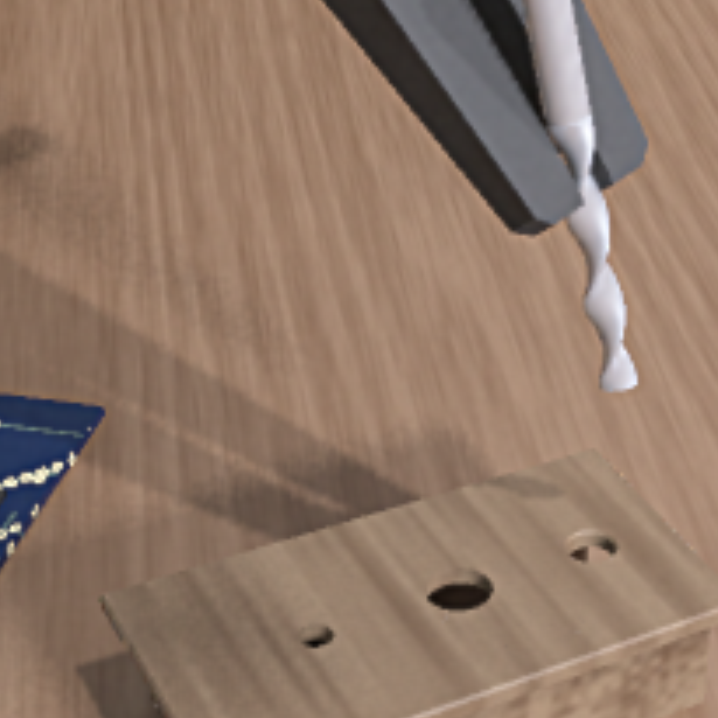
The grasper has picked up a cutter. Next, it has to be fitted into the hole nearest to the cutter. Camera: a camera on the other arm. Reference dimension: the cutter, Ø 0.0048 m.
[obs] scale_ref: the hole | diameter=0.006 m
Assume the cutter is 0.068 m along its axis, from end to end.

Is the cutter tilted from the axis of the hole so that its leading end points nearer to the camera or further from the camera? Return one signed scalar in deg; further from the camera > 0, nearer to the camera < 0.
9
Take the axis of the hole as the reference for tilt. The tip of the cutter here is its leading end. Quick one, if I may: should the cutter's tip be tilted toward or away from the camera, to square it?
Toward
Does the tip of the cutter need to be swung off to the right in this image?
No.
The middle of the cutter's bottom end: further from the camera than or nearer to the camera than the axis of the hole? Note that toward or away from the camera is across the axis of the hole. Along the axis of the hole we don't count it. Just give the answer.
further
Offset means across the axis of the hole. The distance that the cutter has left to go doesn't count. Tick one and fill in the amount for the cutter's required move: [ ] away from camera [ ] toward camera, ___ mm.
Toward camera, 2.9 mm
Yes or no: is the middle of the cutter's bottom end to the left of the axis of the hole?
no
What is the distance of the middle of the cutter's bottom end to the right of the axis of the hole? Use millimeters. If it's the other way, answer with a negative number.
2.6
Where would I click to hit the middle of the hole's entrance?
(591, 546)
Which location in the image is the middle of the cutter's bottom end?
(618, 384)
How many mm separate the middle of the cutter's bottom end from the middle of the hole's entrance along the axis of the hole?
22.3 mm
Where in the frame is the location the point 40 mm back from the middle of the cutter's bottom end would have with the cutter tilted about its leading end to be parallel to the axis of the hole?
(631, 63)
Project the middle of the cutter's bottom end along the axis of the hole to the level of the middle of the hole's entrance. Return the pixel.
(612, 533)
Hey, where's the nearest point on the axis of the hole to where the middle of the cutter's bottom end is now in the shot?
(595, 397)
